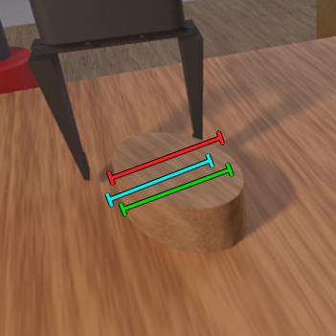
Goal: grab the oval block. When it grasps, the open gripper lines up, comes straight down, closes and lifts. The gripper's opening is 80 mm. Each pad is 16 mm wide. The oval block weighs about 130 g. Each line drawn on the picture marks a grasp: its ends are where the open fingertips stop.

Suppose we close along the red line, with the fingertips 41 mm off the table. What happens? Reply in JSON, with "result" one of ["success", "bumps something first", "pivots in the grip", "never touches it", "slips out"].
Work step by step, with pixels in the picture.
Open fingertips: (110, 178) and (220, 137)
Way in: clear.
Between the pads: nothing. They close 7 mm short of it.
Answer: {"result": "never touches it"}
